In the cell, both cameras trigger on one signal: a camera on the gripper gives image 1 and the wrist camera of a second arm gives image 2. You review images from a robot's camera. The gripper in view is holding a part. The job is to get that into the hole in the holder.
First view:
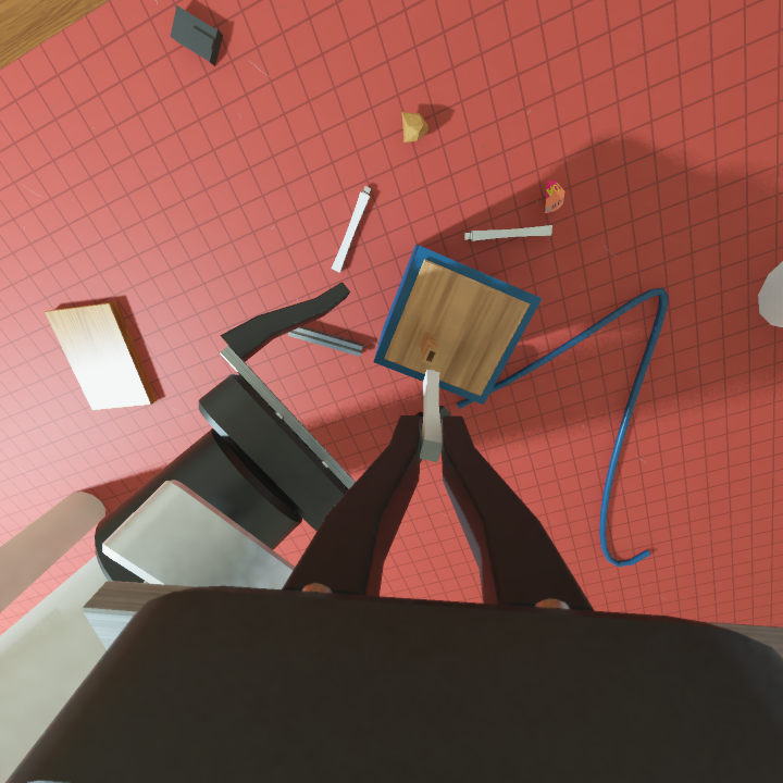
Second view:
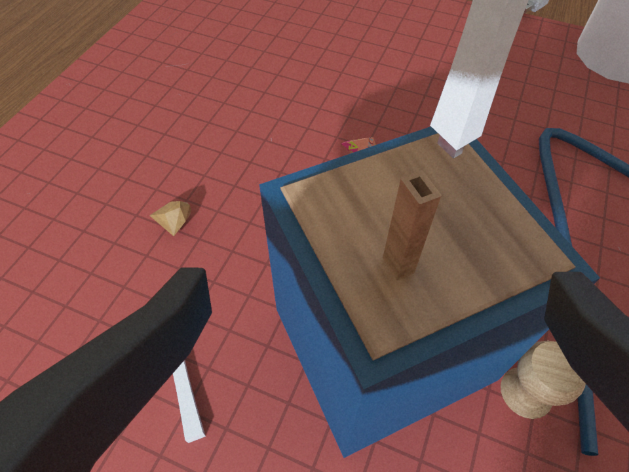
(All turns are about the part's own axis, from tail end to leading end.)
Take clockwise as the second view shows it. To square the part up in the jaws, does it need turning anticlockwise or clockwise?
anticlockwise
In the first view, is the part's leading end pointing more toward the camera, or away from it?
away
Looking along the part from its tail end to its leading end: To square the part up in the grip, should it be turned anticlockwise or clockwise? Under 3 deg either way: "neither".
anticlockwise
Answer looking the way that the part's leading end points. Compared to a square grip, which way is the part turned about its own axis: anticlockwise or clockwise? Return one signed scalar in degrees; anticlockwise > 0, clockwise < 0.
-14
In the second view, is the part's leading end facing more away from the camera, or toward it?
away
